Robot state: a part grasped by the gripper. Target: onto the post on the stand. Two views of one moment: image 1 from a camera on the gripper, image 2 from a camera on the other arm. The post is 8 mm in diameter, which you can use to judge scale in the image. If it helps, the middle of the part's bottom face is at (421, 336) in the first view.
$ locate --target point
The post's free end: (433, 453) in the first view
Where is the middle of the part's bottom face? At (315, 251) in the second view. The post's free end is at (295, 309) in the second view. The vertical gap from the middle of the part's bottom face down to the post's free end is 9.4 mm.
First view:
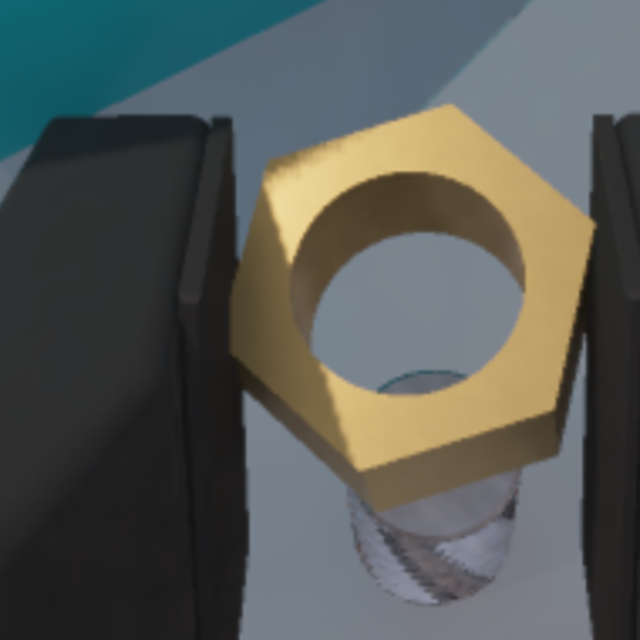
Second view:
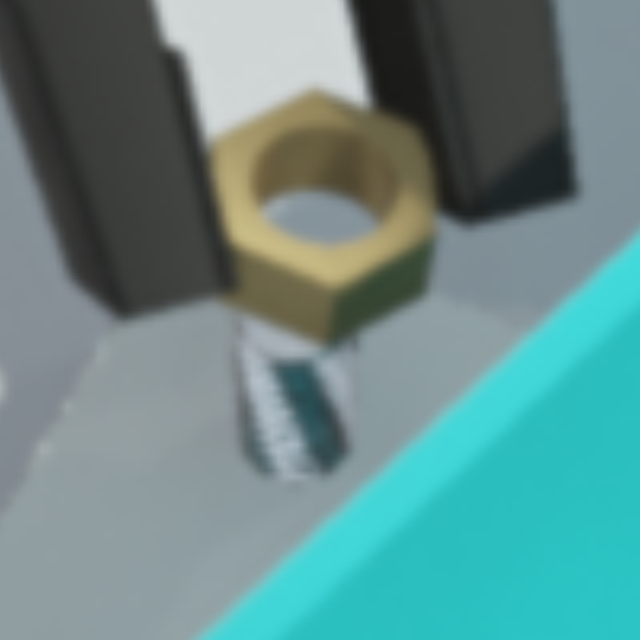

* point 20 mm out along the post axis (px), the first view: (437, 309)
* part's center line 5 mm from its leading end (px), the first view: (411, 296)
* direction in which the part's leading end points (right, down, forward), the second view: [-0.08, 0.64, 0.77]
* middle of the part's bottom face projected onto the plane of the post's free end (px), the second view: (315, 337)
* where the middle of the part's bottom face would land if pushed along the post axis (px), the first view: (421, 401)
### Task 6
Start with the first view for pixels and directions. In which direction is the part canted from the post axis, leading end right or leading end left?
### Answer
right
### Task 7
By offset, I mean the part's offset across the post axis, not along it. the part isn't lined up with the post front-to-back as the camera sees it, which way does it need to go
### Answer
forward, toward the camera
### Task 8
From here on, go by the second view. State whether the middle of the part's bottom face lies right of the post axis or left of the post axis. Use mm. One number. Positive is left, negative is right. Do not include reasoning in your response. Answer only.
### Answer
-1.2
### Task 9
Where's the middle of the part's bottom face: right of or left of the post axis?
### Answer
right
